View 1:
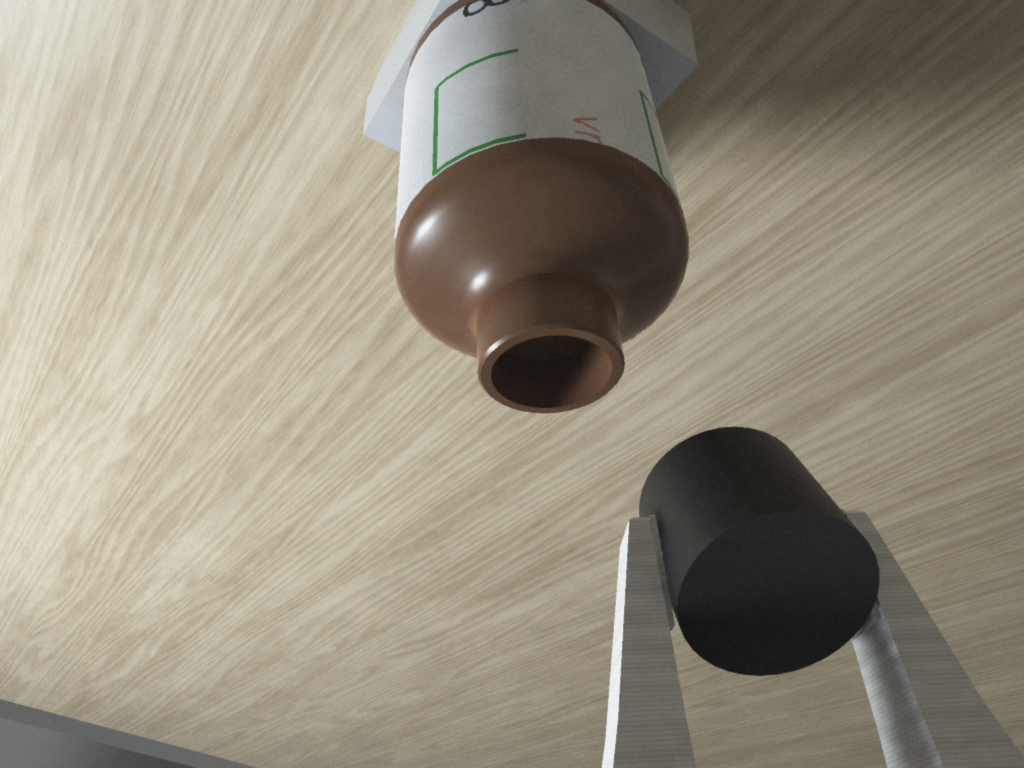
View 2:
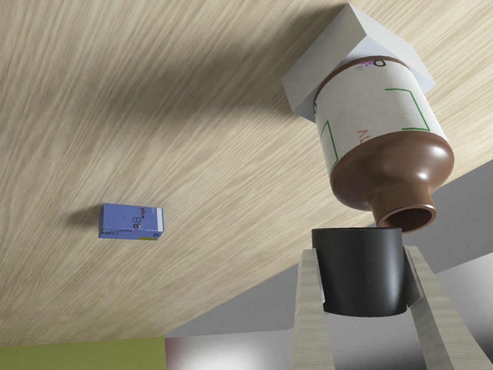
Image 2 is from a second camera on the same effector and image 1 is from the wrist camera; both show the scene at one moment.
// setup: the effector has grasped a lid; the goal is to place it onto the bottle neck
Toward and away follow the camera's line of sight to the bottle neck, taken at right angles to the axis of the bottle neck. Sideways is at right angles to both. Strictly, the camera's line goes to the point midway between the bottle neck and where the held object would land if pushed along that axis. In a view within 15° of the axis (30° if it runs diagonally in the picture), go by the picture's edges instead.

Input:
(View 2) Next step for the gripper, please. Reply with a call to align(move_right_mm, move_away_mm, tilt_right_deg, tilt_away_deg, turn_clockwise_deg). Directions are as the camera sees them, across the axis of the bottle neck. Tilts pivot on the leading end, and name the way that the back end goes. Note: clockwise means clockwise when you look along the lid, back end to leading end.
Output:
align(18.8, 32.0, 13, -28, 0)
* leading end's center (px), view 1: (721, 500)
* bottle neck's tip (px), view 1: (551, 374)
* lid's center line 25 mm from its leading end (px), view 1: (774, 591)
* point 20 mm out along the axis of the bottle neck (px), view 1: (561, 479)
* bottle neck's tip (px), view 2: (406, 221)
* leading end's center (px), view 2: (354, 228)
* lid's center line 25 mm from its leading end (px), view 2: (358, 301)
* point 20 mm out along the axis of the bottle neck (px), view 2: (422, 265)
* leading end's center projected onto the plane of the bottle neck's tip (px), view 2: (346, 195)
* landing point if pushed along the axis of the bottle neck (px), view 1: (705, 434)
